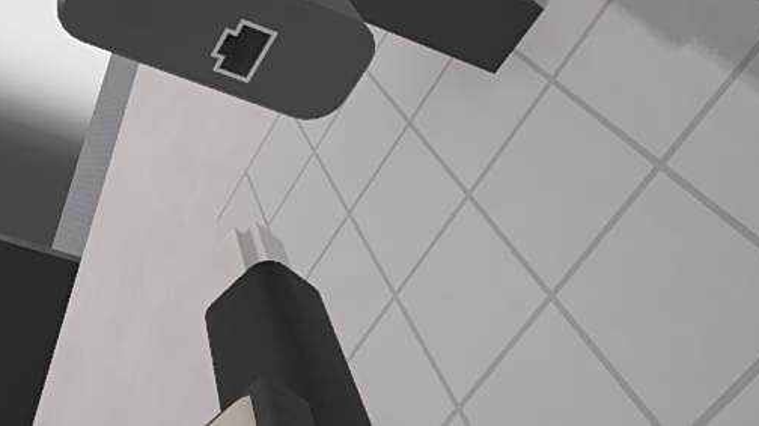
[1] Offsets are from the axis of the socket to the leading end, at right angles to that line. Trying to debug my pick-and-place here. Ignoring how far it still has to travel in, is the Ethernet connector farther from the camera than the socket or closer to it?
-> Farther
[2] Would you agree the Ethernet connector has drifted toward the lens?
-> No
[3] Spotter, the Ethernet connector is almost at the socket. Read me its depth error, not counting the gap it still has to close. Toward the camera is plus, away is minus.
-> -12.9 mm
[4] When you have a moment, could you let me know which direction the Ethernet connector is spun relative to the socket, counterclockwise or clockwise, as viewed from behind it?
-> Clockwise
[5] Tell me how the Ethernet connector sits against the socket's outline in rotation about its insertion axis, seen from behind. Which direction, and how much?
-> Clockwise, 16 degrees
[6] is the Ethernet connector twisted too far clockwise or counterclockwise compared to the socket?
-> clockwise
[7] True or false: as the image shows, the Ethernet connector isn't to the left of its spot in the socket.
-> False
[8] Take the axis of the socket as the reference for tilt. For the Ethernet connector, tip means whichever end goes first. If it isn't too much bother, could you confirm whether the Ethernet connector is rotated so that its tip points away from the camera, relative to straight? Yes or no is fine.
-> Yes
